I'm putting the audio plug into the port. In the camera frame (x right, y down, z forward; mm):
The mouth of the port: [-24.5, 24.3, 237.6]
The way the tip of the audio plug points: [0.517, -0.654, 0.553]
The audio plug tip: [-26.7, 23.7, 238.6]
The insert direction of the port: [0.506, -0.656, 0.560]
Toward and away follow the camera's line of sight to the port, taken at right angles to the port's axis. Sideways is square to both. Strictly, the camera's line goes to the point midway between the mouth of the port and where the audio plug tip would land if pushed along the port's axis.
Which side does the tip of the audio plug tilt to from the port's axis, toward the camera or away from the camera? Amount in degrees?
toward, 1°

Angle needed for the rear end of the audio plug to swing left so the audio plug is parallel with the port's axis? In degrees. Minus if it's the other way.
-1

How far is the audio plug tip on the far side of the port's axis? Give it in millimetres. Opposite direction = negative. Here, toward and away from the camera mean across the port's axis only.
1

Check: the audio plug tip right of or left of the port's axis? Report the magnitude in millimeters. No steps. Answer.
left, 2 mm
